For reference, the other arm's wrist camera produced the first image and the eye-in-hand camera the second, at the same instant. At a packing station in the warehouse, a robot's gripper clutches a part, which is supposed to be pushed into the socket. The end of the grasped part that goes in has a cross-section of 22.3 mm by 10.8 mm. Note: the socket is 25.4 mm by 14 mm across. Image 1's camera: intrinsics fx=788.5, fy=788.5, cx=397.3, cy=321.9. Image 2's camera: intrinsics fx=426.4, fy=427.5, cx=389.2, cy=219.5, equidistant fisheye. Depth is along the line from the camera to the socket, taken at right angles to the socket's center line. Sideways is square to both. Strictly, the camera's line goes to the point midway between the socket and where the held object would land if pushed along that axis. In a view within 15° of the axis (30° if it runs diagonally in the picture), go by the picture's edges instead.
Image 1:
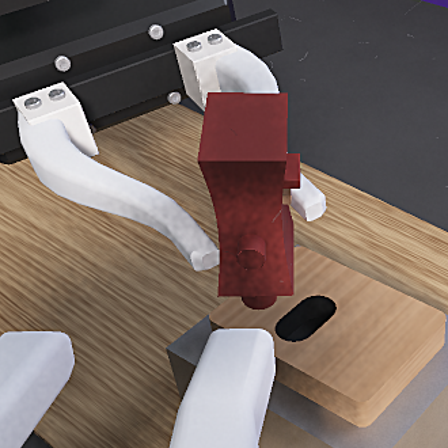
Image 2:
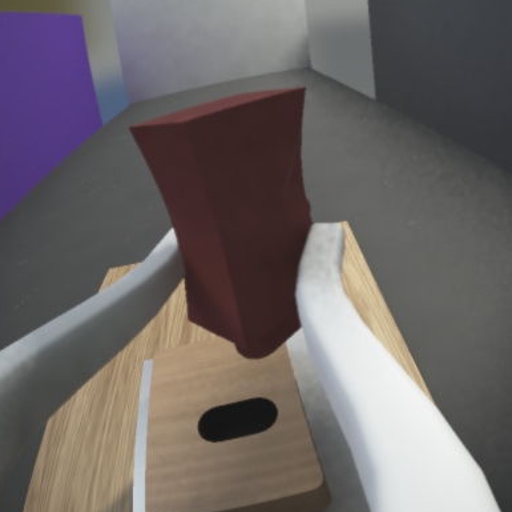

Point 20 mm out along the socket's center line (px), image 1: [301, 274]
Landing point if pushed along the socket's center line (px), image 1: [270, 349]

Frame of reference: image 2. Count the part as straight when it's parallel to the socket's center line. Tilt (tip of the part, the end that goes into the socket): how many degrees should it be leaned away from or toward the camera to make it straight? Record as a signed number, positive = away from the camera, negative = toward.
4.1°

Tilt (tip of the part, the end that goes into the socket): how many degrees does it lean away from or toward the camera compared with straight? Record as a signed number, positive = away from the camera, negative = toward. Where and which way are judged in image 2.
-4.1°
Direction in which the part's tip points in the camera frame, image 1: [-0.06, 0.69, 0.72]
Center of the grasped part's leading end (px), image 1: [260, 285]

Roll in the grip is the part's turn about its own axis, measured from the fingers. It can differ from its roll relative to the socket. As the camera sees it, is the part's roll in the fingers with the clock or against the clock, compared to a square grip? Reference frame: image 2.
with the clock
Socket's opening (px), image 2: [236, 419]
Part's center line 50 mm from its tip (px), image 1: [247, 147]
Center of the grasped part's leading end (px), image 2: [273, 333]

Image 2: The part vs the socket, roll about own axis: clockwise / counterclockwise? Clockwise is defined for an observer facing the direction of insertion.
Counterclockwise

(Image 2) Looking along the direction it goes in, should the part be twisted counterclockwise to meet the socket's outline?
No.
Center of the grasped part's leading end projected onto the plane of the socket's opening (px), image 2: [296, 403]
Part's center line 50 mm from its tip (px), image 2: [223, 136]
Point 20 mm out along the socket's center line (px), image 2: [214, 374]
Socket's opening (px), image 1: [306, 317]
